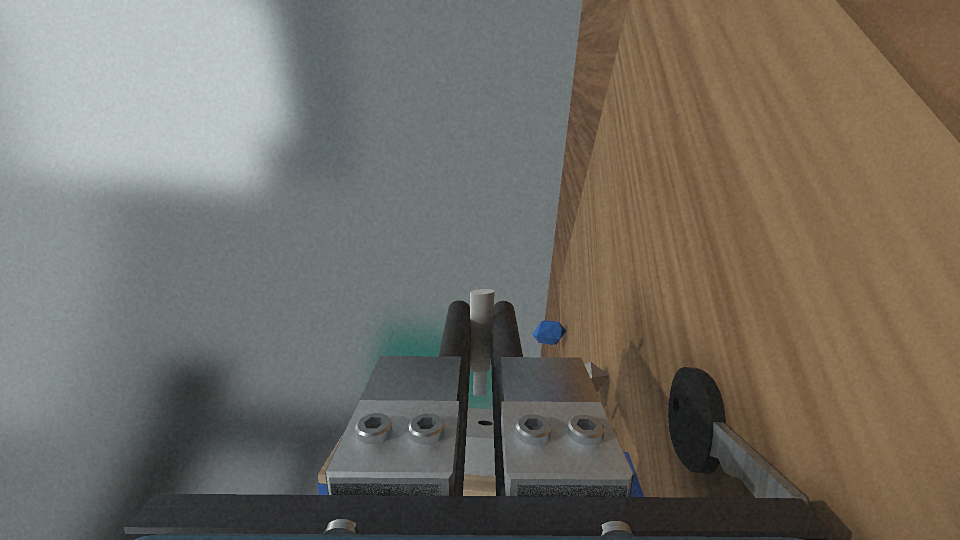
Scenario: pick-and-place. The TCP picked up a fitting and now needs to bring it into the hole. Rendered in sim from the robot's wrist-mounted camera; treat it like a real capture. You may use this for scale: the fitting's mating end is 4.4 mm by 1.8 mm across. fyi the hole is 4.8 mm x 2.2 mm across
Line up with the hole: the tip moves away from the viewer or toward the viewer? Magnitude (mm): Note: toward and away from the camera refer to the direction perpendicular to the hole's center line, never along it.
5.9 mm toward
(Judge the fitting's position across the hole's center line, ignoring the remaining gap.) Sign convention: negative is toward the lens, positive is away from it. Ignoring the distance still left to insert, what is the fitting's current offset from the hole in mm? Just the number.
5.9
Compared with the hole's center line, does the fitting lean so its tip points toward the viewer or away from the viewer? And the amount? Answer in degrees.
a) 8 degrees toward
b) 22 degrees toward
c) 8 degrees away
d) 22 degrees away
d
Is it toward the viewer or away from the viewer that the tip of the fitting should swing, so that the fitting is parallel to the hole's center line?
Toward
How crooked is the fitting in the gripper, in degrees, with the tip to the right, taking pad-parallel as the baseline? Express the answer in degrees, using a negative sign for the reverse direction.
-1
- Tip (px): [479, 393]
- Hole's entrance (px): [485, 423]
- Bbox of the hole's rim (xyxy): [478, 420, 492, 425]
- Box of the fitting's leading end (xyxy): [473, 391, 486, 396]
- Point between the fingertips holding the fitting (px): [481, 333]
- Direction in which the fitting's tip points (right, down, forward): [-0.02, 0.77, 0.64]
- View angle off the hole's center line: 52 degrees
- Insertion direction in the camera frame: [-0.04, 0.95, 0.31]
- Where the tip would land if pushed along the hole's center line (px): [478, 411]
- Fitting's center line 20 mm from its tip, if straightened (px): [482, 339]
